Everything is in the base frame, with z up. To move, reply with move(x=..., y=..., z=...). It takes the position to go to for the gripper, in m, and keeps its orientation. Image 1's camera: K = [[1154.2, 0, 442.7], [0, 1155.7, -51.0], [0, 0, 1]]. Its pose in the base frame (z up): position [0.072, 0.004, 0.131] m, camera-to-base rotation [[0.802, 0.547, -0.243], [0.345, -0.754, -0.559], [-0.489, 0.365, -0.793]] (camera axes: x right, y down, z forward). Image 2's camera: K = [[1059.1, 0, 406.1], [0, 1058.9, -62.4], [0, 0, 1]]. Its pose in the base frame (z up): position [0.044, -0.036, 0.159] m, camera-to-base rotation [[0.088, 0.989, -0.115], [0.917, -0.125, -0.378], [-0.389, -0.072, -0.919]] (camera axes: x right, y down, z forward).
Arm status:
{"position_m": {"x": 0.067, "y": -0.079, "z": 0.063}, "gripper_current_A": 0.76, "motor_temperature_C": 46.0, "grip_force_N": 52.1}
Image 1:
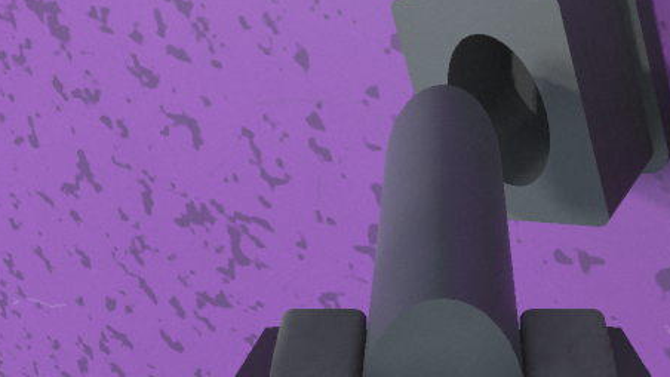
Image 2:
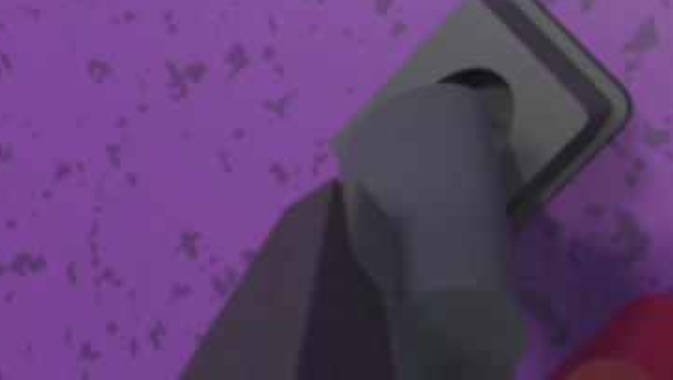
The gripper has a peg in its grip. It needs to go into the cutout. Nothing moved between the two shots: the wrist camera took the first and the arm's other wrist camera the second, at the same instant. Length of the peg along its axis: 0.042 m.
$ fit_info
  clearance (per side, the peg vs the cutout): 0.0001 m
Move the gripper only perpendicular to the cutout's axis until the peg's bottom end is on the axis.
move(x=0.067, y=-0.079, z=0.063)

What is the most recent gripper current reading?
0.76 A
